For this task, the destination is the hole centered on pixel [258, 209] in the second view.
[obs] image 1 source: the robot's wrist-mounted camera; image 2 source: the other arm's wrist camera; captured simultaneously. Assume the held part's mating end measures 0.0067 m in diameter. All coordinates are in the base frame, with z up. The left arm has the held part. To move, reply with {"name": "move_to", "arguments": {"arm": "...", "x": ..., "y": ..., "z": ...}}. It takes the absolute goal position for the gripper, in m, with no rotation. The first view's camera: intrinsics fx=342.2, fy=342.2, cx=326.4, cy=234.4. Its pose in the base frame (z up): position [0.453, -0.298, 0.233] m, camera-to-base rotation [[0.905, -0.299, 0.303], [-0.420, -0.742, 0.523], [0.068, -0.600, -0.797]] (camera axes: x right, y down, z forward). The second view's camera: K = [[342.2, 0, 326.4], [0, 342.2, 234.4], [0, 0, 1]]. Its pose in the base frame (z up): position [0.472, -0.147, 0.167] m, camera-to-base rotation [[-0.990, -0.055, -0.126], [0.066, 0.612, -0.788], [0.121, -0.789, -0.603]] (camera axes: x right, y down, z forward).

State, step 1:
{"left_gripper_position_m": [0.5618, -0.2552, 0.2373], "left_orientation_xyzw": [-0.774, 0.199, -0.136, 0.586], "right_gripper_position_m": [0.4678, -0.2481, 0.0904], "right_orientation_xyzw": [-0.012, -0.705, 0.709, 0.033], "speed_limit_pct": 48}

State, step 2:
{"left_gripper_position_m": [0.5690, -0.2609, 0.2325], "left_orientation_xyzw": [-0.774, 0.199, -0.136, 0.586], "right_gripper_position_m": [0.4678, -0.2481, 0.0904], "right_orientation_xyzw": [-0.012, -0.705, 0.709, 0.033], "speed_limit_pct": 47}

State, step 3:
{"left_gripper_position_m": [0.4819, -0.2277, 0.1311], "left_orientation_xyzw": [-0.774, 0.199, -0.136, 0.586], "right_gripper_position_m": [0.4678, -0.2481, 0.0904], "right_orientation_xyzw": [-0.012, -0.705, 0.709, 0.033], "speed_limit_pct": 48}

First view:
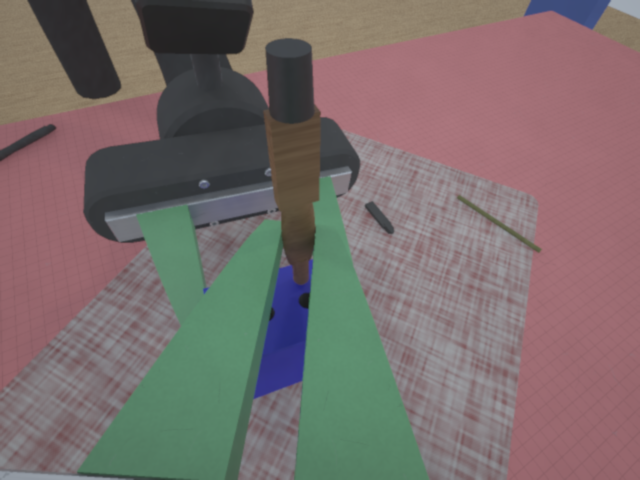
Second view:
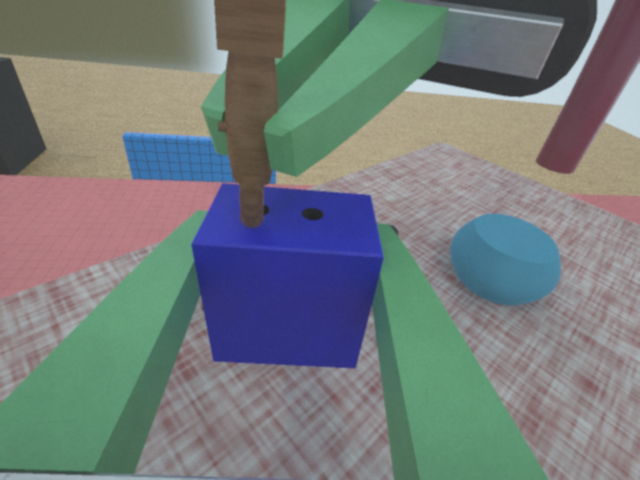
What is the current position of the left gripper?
[0.4819, -0.2277, 0.1311]
